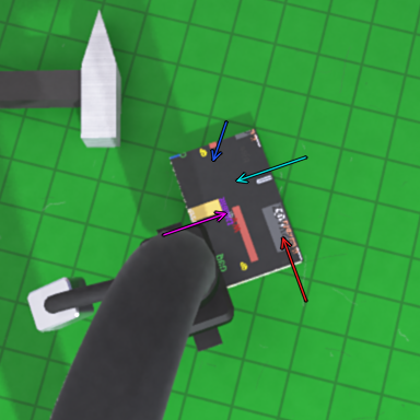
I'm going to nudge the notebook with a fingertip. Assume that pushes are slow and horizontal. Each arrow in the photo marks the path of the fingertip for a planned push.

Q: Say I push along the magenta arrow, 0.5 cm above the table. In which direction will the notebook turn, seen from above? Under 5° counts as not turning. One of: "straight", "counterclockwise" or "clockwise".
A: straight
